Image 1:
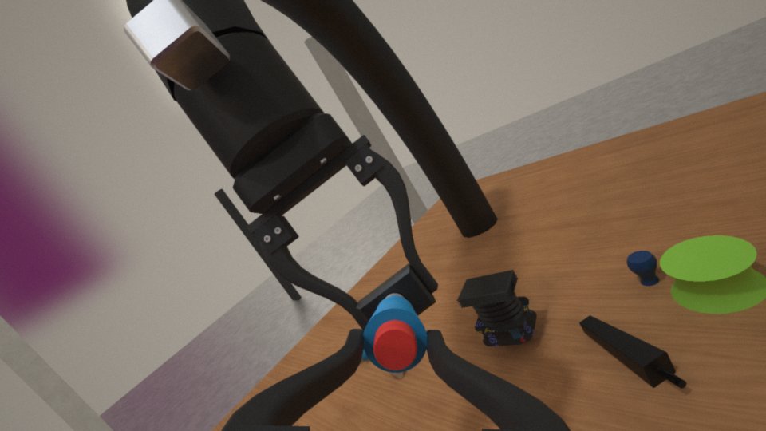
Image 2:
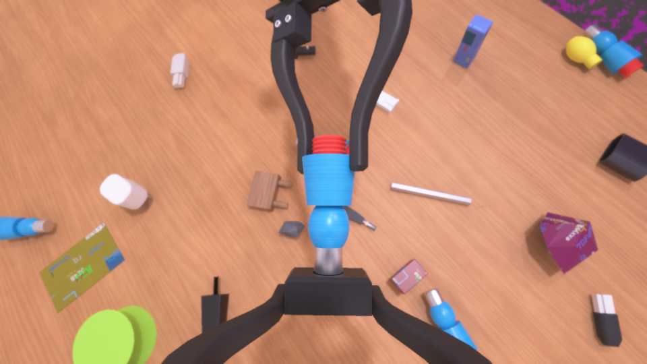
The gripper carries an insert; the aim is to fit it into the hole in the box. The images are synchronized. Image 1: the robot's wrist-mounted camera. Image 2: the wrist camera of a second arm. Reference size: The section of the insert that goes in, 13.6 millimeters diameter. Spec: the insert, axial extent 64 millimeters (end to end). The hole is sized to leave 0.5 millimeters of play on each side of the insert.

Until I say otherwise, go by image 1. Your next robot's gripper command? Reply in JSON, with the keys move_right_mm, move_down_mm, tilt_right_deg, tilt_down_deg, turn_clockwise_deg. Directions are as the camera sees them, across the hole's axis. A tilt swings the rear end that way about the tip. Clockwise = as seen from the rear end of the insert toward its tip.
{"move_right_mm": 0.2, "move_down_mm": 0.0, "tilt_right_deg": 0, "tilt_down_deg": 0, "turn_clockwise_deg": 0}
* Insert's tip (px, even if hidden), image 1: (395, 305)
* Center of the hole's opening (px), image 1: (395, 304)
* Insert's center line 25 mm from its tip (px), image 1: (395, 318)
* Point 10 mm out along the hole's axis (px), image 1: (395, 309)
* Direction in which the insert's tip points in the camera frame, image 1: [0.03, -0.02, 1.00]
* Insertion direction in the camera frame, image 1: [0.03, -0.02, 1.00]
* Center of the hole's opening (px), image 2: (328, 272)
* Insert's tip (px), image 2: (328, 271)
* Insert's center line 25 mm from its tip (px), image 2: (328, 219)
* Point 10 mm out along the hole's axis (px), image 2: (328, 251)
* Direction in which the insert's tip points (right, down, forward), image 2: [-0.01, 1.00, -0.07]
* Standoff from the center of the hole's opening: 0.2 mm
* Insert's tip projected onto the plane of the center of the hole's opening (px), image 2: (328, 272)
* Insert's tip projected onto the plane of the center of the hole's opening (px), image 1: (395, 304)
